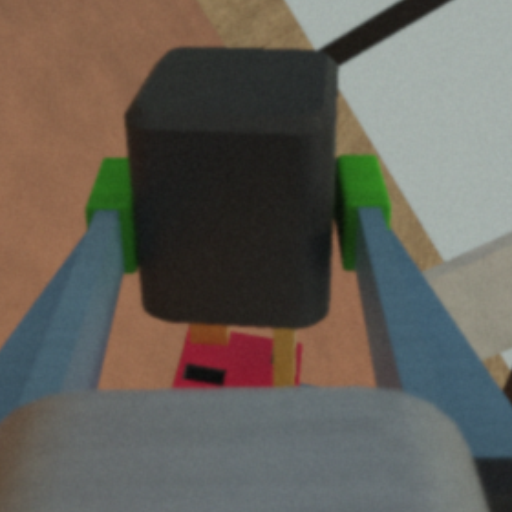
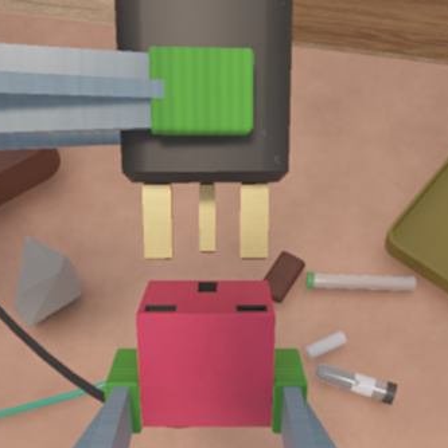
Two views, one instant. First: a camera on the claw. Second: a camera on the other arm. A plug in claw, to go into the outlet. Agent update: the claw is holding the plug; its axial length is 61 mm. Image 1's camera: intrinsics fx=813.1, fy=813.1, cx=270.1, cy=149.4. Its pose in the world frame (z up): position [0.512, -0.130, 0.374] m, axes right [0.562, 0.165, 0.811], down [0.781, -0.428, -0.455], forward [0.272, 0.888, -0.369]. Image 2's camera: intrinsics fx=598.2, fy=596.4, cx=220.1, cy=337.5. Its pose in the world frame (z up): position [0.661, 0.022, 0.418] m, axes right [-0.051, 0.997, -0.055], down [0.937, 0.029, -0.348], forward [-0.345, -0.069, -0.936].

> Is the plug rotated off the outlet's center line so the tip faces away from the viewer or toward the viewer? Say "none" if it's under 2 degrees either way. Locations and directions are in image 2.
Toward
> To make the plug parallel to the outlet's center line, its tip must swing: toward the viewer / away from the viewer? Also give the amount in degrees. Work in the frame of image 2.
Away, 8 degrees
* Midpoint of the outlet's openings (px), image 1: (237, 380)
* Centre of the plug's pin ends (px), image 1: (244, 341)
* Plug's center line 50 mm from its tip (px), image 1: (239, 133)
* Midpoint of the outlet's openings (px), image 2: (206, 295)
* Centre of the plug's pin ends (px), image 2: (207, 254)
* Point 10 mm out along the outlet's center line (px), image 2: (206, 257)
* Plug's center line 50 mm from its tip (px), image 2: (205, 35)
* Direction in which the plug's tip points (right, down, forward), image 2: [0.00, 0.97, 0.25]
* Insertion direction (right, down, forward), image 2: [0.00, 0.92, 0.38]
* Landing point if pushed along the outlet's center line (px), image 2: (207, 295)
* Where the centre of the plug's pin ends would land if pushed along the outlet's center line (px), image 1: (238, 379)
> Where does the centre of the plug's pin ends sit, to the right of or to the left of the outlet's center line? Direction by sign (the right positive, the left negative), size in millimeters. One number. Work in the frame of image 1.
0.2
